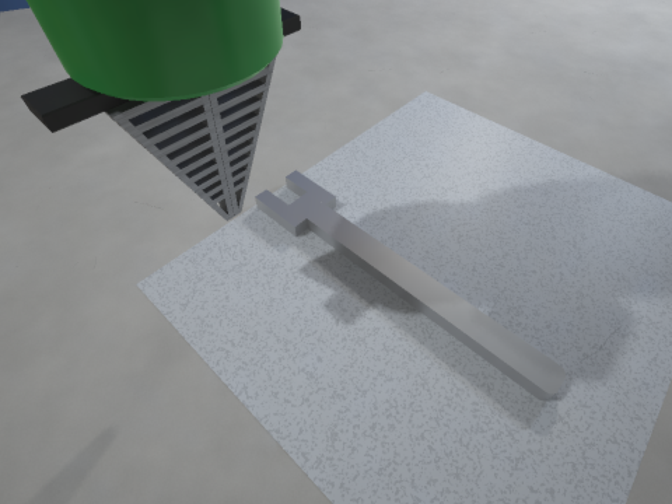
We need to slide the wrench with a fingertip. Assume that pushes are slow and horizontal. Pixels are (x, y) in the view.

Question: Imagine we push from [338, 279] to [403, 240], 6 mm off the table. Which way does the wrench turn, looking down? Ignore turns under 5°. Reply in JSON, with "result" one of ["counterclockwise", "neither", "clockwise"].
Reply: {"result": "clockwise"}
